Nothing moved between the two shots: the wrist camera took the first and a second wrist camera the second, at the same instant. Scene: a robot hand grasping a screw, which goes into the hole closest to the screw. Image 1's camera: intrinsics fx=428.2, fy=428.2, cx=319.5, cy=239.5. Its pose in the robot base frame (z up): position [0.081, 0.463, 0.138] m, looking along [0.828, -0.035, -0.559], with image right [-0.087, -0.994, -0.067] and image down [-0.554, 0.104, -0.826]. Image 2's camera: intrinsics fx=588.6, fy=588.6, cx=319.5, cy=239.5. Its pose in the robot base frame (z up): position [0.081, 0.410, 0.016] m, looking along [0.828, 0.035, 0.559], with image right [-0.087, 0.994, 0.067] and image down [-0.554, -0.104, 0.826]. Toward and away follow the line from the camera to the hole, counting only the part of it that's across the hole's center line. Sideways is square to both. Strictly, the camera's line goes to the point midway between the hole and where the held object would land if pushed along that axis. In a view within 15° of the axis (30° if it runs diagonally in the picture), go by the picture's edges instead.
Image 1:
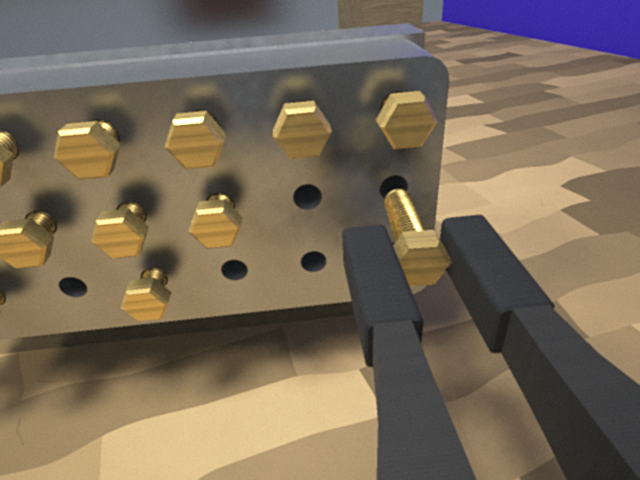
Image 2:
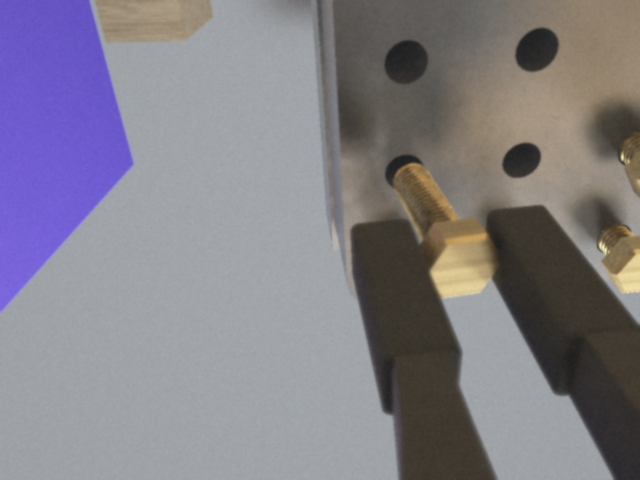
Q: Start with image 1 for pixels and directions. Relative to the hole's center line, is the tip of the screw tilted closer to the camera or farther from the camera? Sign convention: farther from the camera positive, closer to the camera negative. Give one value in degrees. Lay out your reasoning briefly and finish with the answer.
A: If it were straight, the screw would be seen about 32° from end-on
It's seen about 30° from end-on
Its back end leans 32 - 30 = 2° closer to the camera, so its tip points farther from the camera
=> 2

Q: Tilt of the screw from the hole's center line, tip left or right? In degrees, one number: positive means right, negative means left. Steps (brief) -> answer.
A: Tip at [397, 200]
30 mm back along its center line: [419, 261]
If it were straight, that would be at [427, 261]
The difference has a component of 7.2 px left
At about 4.33 px/mm, that's 7.2 / 4.33 = 1.7 mm
Its back end leans asin(1.7 / 30) = 3° that way, so its tip points right
=> 3

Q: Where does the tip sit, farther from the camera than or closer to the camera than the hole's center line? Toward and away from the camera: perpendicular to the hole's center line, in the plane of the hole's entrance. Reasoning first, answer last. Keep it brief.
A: Image 1: tip at [397, 200], hole at [393, 188]
Image 2: tip at [410, 179], hole at [404, 172]
Let g be the gap along the axis, d the offset away from image 1's camera, and s the offset to the right in image 1
s ≈ -0.6 mm
In image 1 it looks 3.7 mm out along the axis: 0.51 g + 0.86 d = 3.7
In image 2 it looks 1.9 mm out along the axis: 0.5 g - 0.86 d + 0.04 s = 1.9
Solving: g = 5.6 mm, d = 1.0 mm
=> Farther

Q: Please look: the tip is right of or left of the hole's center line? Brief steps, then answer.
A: Tip at [397, 200], hole at [393, 188]
Gap along the axis ≈ 5.6 mm
Pushed straight in, it lands at [393, 191]
Its miss has a component of 2.0 px left
Scale that way ≈ 3.37 px/mm
Offset = 2.0 / 3.37 = 0.6 mm
=> Left
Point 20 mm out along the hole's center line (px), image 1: [411, 222]
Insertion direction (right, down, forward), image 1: [-0.09, -0.55, 0.83]
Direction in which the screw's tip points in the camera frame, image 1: [-0.02, -0.55, 0.83]
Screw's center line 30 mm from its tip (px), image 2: [459, 262]
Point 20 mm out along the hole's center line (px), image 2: [426, 220]
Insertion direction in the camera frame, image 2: [-0.09, -0.55, 0.83]
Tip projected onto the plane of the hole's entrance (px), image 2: [405, 167]
